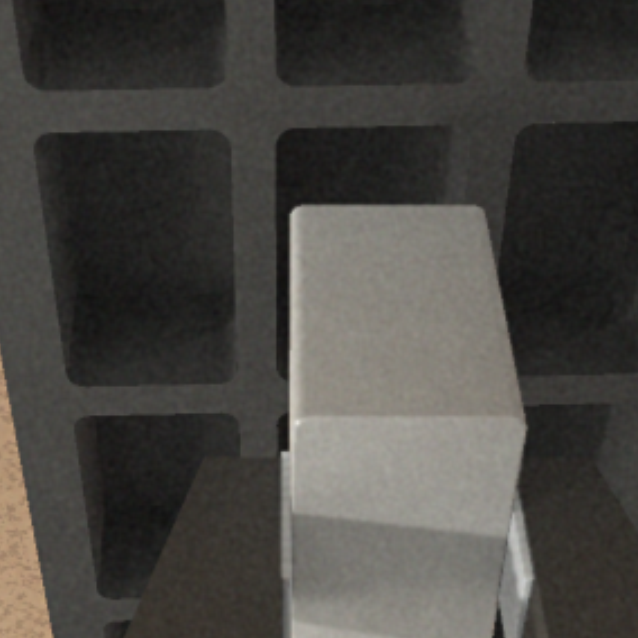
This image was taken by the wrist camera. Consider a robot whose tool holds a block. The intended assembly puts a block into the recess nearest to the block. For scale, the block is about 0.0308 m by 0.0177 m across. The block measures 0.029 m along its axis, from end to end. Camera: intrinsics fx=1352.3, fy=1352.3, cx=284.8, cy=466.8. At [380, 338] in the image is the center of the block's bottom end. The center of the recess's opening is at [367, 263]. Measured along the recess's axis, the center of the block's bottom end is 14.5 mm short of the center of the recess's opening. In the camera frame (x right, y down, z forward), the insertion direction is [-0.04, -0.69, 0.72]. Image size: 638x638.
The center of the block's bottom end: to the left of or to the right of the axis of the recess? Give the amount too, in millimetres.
Right, 0.3 mm

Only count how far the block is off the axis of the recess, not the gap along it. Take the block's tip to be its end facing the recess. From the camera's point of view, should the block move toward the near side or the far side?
Toward the far side.

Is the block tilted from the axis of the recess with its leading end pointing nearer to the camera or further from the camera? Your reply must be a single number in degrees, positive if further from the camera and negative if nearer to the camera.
0

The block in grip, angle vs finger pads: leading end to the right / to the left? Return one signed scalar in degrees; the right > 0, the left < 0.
0

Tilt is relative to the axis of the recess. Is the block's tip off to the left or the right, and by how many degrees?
The right, 2°

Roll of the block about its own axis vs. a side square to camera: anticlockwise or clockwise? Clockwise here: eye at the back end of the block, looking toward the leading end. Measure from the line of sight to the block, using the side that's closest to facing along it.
Clockwise
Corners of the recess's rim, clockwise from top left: [275, 128], [472, 124], [445, 378], [276, 382]
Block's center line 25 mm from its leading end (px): [395, 520]
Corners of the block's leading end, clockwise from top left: [290, 204], [486, 204], [456, 453], [290, 453]
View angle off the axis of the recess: 35 deg
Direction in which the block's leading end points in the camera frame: [0.00, -0.69, 0.73]
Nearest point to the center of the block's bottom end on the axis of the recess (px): [379, 348]
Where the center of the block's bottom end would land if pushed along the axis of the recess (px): [368, 254]
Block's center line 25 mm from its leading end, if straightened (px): [406, 520]
